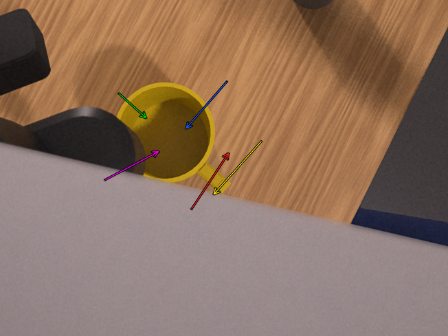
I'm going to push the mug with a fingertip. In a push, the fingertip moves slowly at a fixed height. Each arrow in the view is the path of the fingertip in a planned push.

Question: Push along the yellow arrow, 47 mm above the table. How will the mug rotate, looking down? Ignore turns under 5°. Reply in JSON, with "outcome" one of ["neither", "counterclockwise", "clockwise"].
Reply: {"outcome": "clockwise"}
